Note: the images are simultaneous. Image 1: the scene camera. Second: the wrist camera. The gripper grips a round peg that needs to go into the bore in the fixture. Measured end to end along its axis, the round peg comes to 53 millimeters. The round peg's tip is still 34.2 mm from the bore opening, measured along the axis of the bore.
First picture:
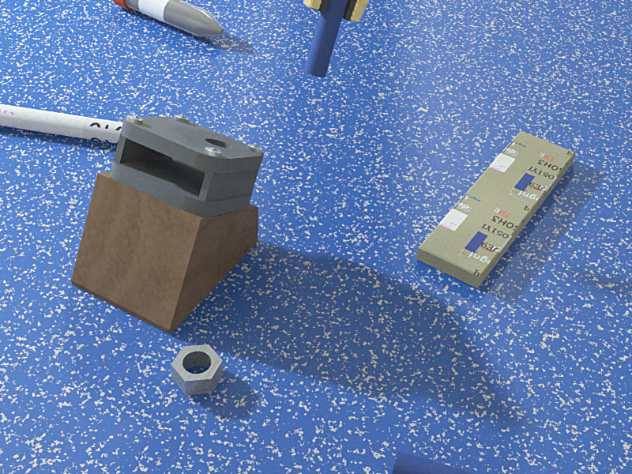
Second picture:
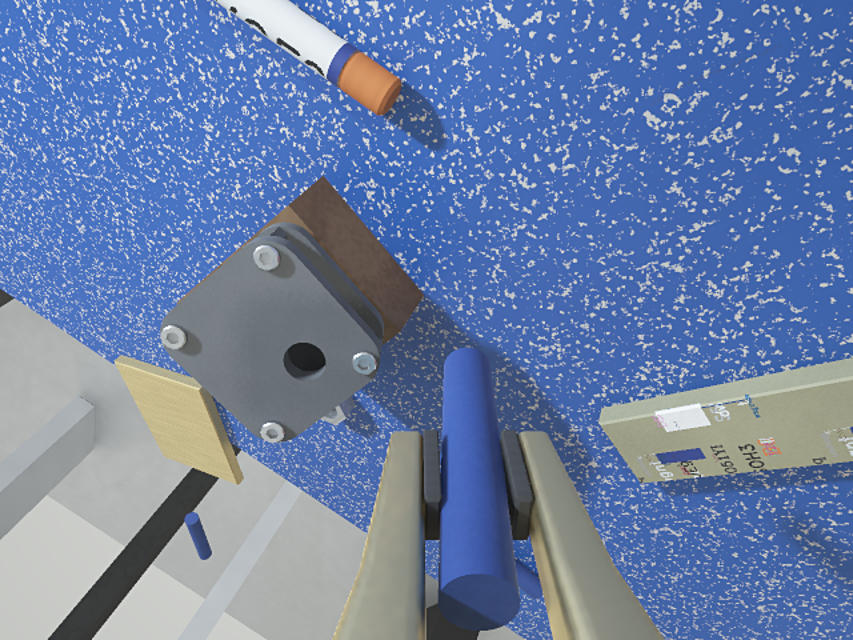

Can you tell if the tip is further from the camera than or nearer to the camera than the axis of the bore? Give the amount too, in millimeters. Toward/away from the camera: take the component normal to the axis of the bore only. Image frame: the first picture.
30.0 mm further
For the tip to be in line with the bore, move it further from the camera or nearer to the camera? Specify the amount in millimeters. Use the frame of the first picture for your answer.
30.0 mm nearer
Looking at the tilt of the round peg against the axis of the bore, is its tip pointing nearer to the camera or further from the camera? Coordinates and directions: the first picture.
further
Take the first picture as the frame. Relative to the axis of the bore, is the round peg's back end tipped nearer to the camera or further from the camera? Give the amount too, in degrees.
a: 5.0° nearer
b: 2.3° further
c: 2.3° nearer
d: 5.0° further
a
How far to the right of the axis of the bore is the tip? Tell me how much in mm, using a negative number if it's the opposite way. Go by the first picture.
29.4
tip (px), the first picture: [314, 73]
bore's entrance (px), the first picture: [218, 143]
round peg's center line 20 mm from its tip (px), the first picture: [327, 27]
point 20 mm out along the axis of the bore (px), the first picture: [232, 94]
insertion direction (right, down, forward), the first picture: [-0.30, 0.92, 0.26]
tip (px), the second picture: [467, 368]
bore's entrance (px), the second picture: [304, 361]
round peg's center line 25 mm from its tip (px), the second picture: [471, 446]
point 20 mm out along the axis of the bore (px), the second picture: [288, 398]
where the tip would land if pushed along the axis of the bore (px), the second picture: [455, 309]
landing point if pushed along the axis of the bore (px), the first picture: [291, 150]
